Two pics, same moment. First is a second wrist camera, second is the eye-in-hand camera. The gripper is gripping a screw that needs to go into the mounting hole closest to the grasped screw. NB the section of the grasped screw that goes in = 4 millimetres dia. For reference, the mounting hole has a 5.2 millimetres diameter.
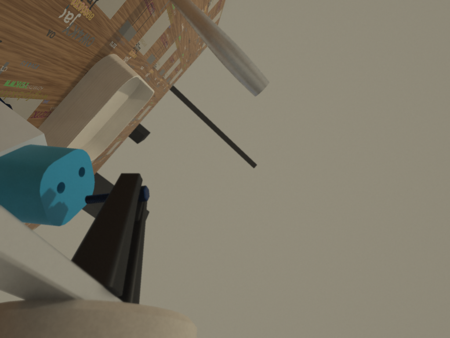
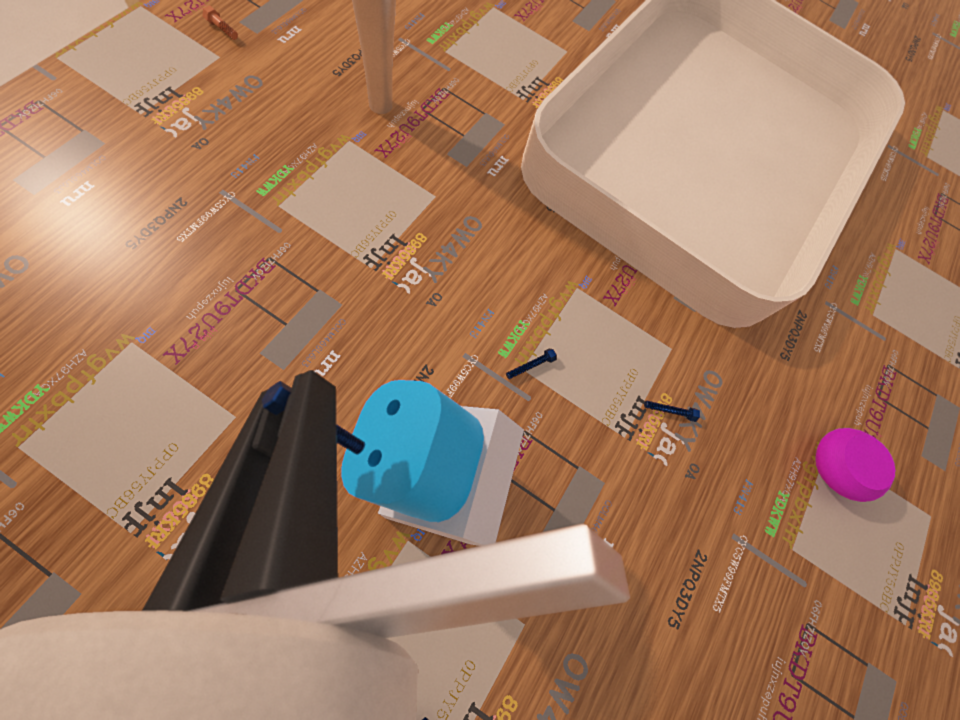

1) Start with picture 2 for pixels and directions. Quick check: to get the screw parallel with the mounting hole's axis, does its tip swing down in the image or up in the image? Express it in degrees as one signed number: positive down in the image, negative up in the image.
-6
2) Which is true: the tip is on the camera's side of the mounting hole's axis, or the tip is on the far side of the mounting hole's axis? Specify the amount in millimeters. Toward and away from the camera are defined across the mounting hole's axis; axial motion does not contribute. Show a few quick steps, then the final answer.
Picture 2: tip at (360, 448), mounting hole at (374, 458)
Picture 1: tip at (87, 199), mounting hole at (61, 187)
Let g be the gap along the axis, d the offset away from picture 2's camera, and s the offset downward in picture 2
s ≈ -0.8 mm
In picture 2 it looks 4.5 mm out along the axis: 0.73 g + 0.69 d = 4.5
In picture 1 it looks 10.5 mm out along the axis: 0.82 g - 0.25 d - 0.52 s = 10.5
Solving: g = 10.8 mm, d = -4.9 mm
Answer: 4.9 mm to the camera's side
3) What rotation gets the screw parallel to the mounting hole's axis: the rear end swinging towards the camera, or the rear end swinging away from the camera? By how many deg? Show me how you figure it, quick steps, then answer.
If it were straight, the screw would be seen about 49° from end-on
It's seen about 59° from end-on
Its rear end leans 59 - 49 = 10° away from the camera, so its tip points towards the camera
Answer: 10° towards
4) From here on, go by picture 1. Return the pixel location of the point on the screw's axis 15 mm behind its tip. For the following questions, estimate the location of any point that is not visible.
(120, 196)
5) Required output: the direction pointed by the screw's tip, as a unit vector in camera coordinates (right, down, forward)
[-0.99, 0.11, -0.01]
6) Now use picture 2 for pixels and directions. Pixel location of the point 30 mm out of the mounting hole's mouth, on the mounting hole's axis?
(289, 419)
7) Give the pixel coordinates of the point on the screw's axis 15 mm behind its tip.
(314, 419)
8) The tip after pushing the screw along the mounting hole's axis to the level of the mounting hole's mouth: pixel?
(387, 460)
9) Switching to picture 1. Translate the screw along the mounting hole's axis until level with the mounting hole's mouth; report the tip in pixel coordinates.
(63, 197)
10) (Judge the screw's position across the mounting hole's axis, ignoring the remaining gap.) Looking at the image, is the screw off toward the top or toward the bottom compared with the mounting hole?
It's off toward the bottom of the image.
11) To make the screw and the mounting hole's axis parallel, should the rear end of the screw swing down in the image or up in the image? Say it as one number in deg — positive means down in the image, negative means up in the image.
12
